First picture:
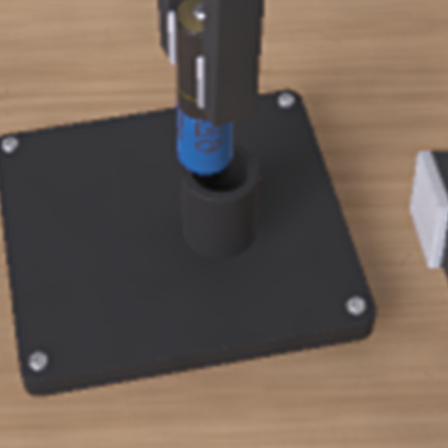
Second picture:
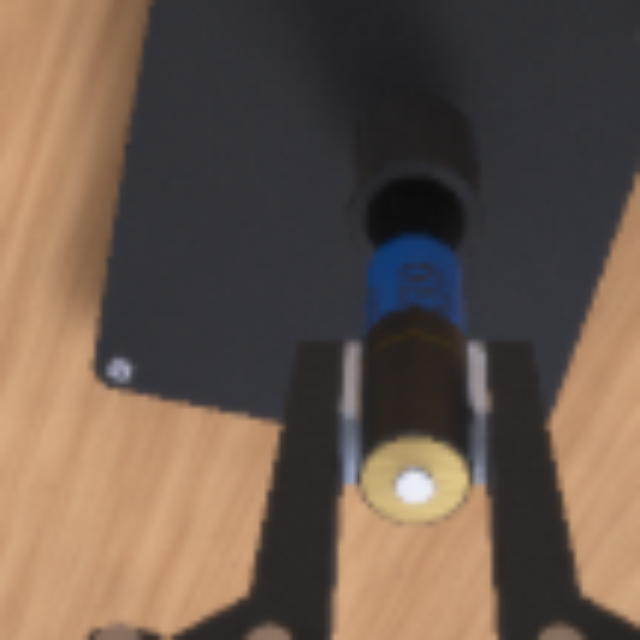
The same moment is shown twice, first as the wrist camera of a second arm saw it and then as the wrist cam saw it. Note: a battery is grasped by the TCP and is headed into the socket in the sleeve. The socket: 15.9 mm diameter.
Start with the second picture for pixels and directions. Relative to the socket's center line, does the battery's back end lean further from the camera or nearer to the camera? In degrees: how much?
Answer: 0 degrees
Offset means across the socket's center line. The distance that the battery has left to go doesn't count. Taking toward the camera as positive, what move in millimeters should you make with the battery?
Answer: 4.4 mm
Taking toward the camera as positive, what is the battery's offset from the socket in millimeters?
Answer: -4.4 mm
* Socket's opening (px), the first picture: (220,169)
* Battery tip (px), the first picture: (205,152)
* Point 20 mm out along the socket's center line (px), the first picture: (221,120)
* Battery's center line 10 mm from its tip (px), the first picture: (205,127)
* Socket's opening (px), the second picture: (415,222)
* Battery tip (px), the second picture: (414,276)
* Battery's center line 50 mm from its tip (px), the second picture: (414,481)
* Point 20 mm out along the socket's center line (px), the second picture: (415,286)
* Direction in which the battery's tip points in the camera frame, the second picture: [0.00, -0.54, 0.84]
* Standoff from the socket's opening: 9.3 mm
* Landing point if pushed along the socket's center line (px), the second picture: (414,247)
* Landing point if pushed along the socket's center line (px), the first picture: (205,175)
